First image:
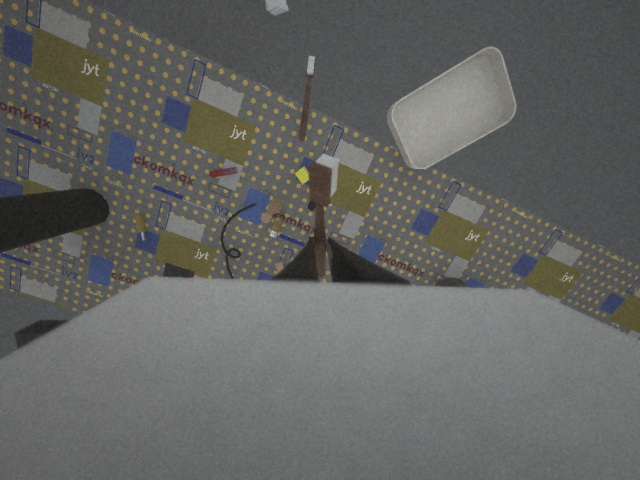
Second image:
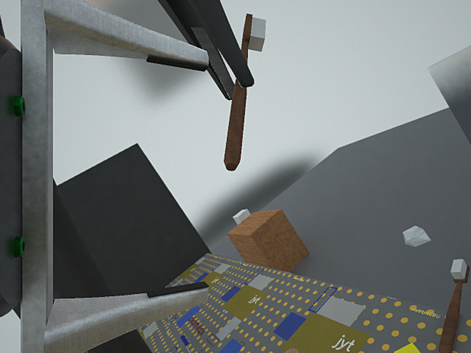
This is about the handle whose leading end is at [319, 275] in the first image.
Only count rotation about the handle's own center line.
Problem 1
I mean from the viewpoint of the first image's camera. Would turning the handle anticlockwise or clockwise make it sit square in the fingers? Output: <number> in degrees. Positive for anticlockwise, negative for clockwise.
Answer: 29
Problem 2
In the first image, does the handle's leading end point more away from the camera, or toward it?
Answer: Away
